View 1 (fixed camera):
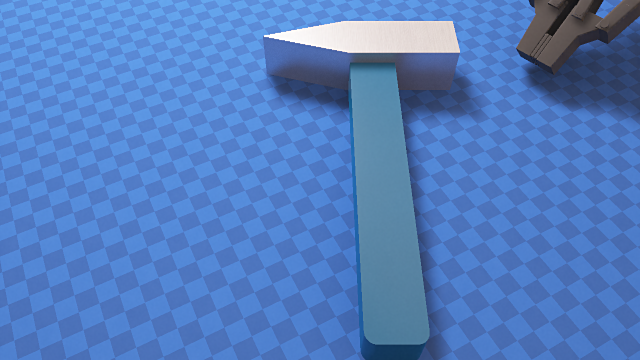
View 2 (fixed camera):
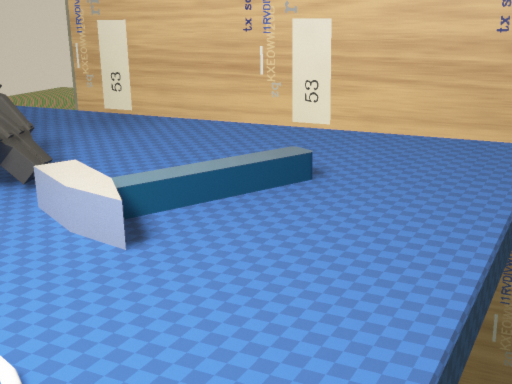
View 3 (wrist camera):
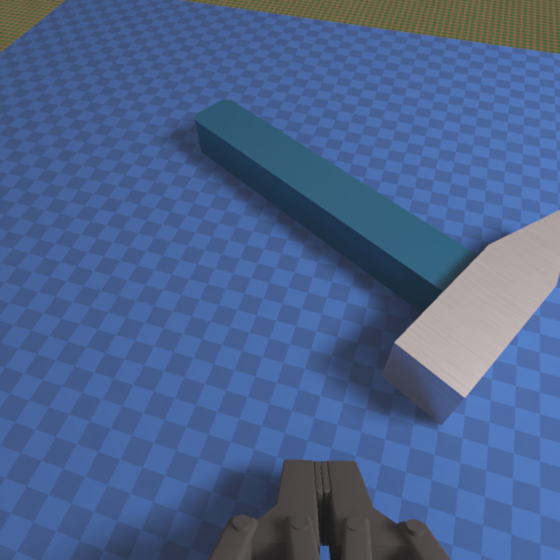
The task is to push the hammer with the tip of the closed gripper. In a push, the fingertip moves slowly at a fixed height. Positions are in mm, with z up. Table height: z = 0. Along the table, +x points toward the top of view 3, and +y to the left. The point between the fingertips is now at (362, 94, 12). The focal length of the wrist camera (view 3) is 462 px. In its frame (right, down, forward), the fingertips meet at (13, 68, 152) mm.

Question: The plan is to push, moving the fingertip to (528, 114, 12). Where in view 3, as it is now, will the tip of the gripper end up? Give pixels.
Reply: (267, 154)

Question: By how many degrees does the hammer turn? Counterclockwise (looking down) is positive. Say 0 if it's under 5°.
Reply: -12
